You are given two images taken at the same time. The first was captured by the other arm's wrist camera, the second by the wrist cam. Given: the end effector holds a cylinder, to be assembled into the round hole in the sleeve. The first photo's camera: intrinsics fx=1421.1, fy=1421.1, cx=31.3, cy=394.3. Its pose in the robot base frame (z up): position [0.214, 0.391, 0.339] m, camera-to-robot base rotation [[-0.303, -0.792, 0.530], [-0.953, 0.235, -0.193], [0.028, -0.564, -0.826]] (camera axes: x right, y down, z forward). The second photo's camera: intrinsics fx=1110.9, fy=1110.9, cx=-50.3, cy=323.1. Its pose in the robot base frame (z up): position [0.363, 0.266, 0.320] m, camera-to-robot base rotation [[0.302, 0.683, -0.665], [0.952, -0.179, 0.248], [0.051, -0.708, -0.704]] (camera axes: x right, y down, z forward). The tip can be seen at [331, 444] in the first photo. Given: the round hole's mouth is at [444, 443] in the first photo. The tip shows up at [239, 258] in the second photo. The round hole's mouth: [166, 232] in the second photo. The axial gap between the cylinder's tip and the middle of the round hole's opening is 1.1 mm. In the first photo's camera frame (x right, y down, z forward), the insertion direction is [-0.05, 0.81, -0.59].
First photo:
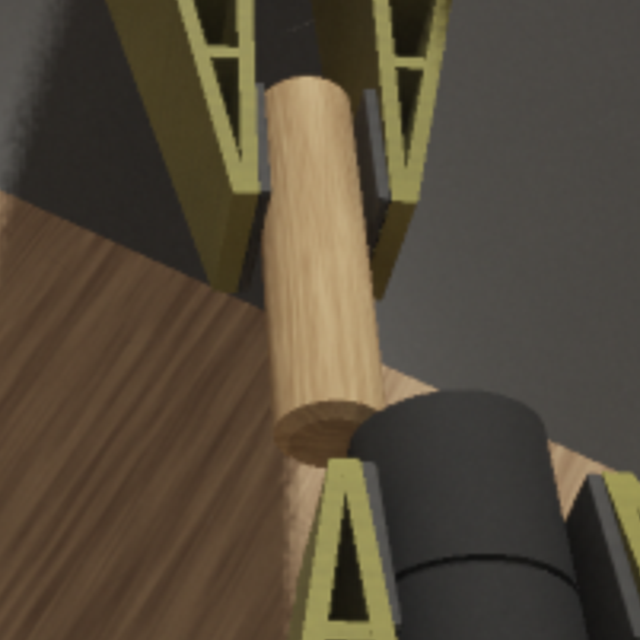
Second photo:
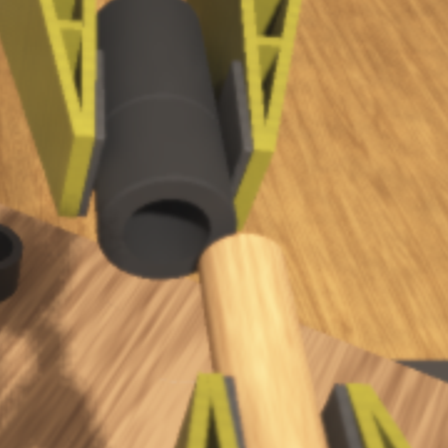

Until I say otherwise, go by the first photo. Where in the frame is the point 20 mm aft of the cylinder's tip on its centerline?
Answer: [317, 283]

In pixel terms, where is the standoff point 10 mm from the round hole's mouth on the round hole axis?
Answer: [432, 358]

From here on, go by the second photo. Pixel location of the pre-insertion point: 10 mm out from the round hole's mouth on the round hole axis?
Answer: [173, 287]

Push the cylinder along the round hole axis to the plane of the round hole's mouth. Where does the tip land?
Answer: [238, 253]

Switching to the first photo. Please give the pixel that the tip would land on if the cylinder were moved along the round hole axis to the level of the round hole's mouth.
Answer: [332, 453]

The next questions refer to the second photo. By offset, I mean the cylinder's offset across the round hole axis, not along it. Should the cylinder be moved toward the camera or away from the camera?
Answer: toward the camera

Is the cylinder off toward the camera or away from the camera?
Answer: away from the camera
